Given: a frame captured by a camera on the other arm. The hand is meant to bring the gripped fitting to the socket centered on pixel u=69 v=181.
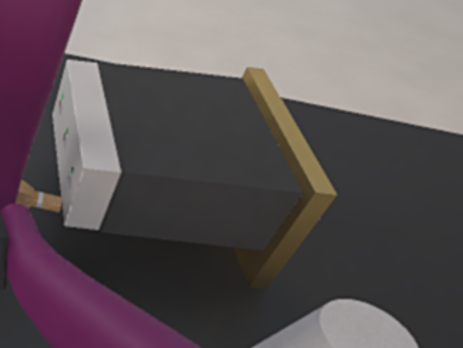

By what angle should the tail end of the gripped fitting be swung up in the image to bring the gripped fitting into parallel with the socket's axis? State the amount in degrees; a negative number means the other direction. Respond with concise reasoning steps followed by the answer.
Leading end at x=60, y=204
10 mm back along its center line: x=28, y=197
If it were straight, that would be at x=28, y=201
The difference has a component of 3.9 px up in the image
At about 3.29 px/mm, that's 3.9 / 3.29 = 1.2 mm
Its tail end leans asin(1.2 / 10) = 7° that way, so its leading end points down in the image
Answer: -7
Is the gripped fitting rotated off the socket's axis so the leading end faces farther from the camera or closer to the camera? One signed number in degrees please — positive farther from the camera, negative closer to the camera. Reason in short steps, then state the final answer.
If it were straight, the gripped fitting would be seen about 78° from end-on
It's seen about 86° from end-on
Its tail end leans 86 - 78 = 8° farther from the camera, so its leading end points closer to the camera
Answer: -8
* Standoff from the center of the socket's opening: 2.0 mm
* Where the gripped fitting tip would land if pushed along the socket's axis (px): x=67, y=205
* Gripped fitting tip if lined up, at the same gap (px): x=63, y=180
